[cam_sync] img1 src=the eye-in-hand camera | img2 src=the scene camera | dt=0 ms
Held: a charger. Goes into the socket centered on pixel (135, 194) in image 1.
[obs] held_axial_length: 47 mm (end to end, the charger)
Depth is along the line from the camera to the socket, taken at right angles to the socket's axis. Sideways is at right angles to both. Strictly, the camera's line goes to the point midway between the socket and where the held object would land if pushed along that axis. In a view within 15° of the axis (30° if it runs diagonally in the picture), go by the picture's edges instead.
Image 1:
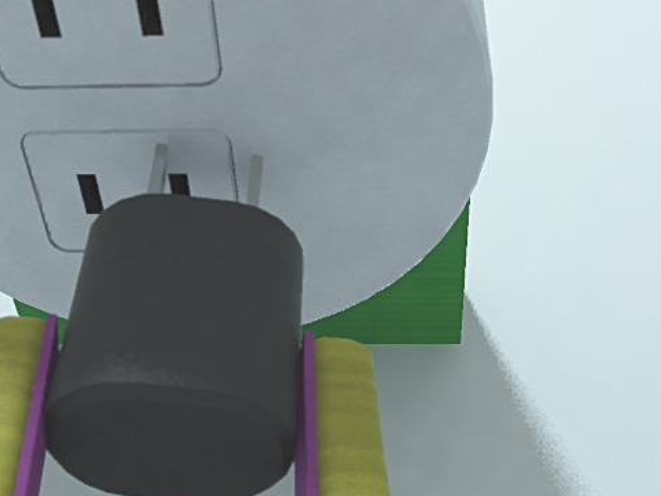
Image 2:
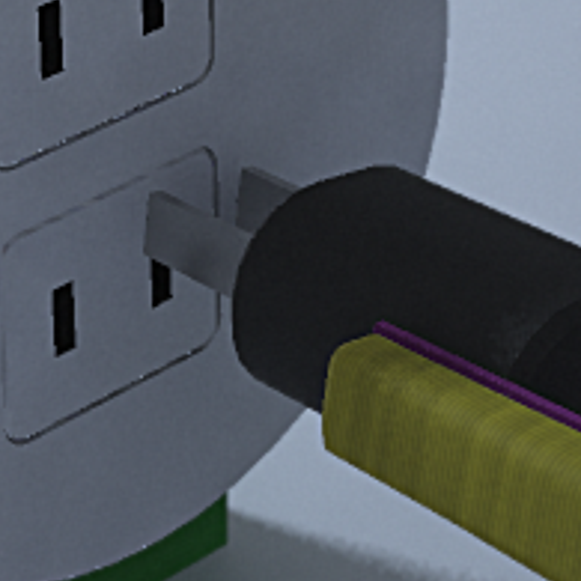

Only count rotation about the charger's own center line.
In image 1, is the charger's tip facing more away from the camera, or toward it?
Away
